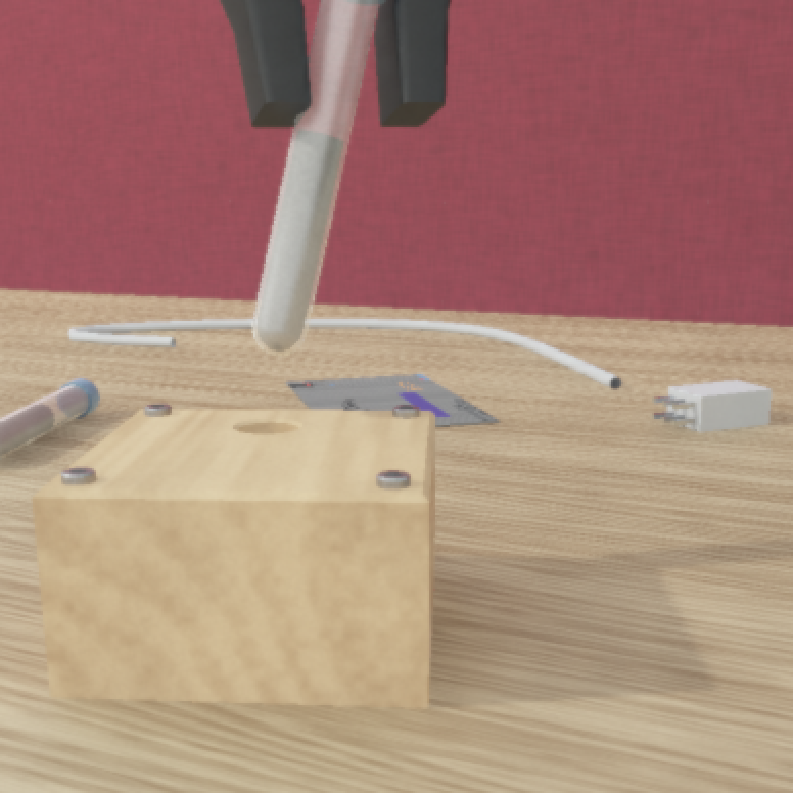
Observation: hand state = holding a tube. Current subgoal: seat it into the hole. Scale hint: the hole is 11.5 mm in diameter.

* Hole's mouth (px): (267, 426)
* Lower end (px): (274, 354)
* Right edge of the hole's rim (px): (298, 425)
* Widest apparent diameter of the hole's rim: 62 px
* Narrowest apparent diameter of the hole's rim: 14 px
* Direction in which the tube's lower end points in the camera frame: [-0.22, 0.97, 0.13]
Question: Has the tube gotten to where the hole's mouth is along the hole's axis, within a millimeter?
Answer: No
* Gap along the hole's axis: 12.2 mm
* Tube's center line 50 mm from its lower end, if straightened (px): (265, 71)
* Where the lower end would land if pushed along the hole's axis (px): (276, 418)
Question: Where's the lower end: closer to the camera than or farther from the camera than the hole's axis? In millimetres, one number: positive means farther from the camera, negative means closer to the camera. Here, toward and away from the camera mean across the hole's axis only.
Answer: 6.4
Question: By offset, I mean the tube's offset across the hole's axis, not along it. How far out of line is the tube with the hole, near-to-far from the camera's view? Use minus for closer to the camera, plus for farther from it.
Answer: +6.4 mm
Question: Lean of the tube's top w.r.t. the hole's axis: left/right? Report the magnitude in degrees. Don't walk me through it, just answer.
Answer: Right, 14°
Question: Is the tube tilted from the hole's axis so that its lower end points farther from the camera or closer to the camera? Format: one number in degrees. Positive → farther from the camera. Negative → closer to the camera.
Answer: -7
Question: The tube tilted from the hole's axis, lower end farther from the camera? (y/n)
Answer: No
